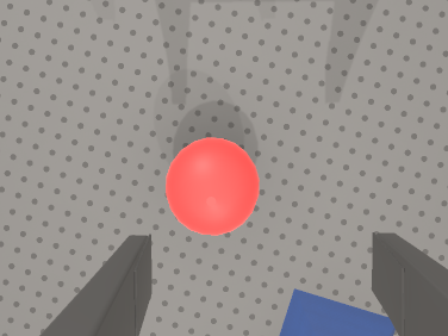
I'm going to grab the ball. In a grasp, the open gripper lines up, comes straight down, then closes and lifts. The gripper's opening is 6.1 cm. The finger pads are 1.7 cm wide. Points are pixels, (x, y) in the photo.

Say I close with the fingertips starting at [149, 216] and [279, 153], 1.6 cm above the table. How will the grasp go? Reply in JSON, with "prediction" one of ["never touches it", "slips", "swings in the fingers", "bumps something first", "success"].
{"prediction": "success"}
